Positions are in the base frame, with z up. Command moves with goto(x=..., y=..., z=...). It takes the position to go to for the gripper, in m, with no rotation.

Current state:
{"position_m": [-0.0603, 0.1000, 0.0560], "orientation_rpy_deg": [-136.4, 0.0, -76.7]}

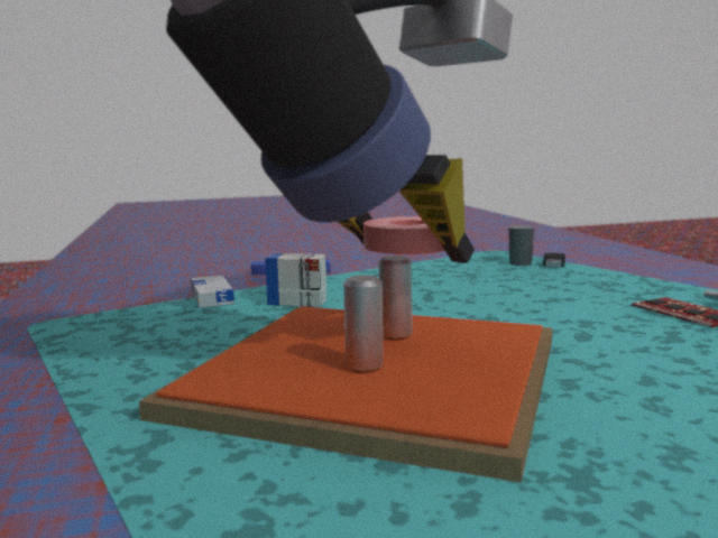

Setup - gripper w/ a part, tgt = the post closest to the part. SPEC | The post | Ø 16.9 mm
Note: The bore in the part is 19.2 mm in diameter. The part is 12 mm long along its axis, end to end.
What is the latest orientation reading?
[-136.4, 0.0, -76.7]
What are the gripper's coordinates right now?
[-0.0603, 0.1000, 0.0560]
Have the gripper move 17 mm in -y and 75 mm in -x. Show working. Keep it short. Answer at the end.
Now at [-0.0603, 0.1000, 0.0560]
Move by [-0.0750, -0.0170, 0.0000]
x: -0.0603 - 0.0750 = -0.1353
y: 0.1000 - 0.0170 = 0.0830
z: 0.0560 + 0.0000 = 0.0560
=> goto(x=-0.1353, y=0.0830, z=0.0560)
